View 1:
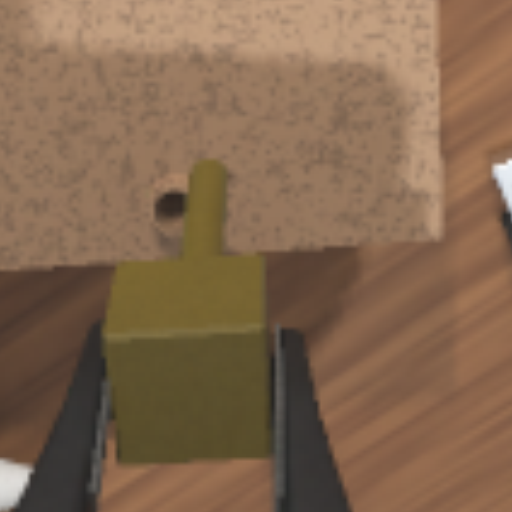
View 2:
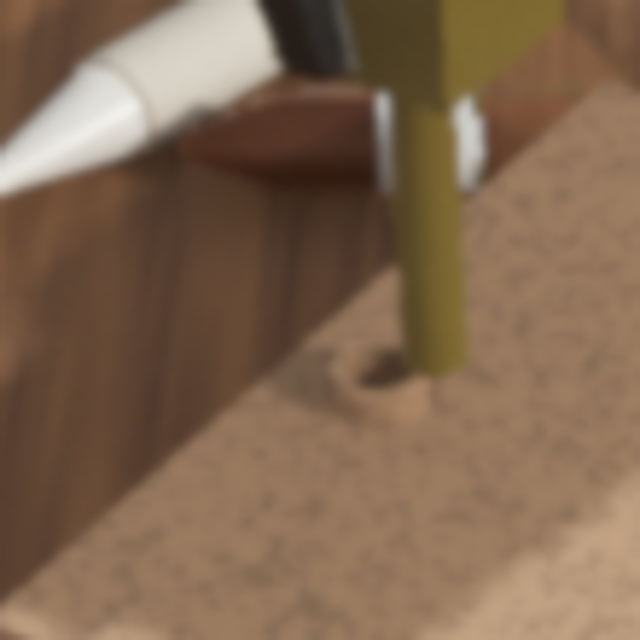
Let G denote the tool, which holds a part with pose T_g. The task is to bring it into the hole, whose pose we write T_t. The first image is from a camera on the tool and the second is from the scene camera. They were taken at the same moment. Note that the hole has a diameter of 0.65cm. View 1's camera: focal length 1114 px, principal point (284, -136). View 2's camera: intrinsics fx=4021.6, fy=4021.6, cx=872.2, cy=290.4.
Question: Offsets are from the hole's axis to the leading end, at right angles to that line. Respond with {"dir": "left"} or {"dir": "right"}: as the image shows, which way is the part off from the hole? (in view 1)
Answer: {"dir": "right"}
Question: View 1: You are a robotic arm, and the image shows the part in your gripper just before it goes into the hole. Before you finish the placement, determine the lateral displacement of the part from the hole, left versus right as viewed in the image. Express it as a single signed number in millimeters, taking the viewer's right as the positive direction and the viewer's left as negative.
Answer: +4.5 mm
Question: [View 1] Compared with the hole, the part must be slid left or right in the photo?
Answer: Left
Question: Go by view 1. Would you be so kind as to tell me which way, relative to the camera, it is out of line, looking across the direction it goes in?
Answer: Toward the camera
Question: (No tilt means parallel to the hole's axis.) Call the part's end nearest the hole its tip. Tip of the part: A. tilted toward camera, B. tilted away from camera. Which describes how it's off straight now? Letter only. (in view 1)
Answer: A
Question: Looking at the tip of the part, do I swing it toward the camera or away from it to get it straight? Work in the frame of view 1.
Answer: Away
